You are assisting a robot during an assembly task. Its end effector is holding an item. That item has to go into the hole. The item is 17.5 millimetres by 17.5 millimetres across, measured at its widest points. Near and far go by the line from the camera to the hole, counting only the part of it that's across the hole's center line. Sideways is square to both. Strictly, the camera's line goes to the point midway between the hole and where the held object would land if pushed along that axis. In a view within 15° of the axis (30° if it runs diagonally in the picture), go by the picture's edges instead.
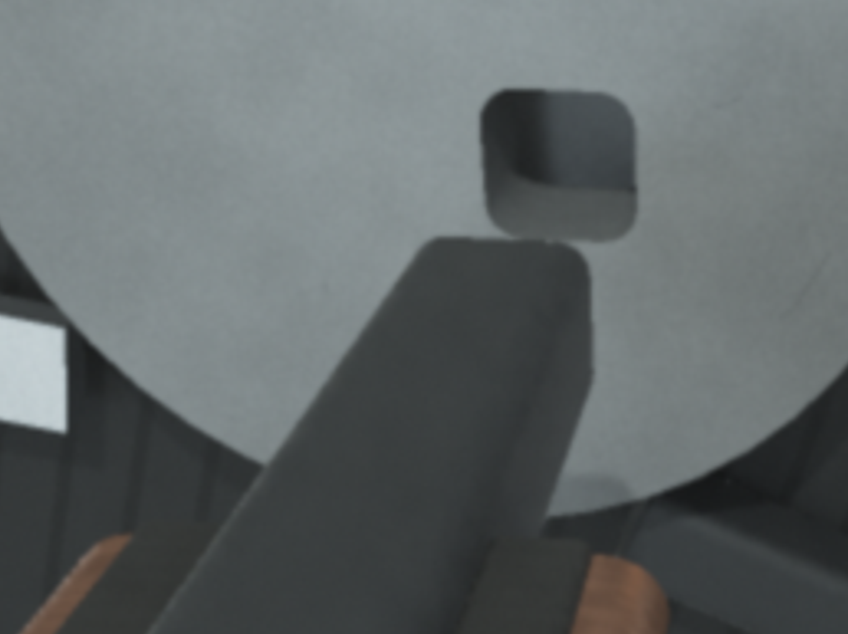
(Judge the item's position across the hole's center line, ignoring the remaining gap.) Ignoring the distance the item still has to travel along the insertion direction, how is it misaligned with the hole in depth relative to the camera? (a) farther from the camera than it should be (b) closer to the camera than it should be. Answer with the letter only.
b

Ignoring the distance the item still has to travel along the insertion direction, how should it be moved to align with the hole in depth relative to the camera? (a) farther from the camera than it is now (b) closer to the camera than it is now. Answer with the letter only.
a

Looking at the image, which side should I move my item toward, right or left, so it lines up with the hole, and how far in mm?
Left, 2.8 mm
